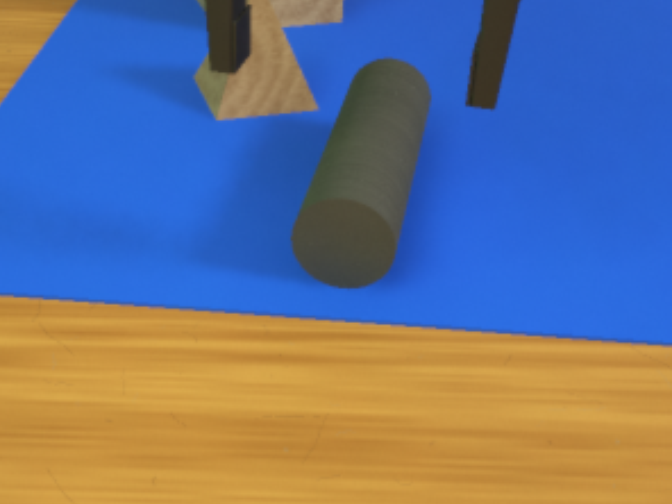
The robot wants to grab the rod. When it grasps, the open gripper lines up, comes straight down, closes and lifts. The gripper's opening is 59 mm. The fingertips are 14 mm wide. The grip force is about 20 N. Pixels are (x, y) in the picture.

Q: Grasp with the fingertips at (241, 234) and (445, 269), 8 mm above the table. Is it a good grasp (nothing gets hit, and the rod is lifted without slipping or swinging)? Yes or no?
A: Yes
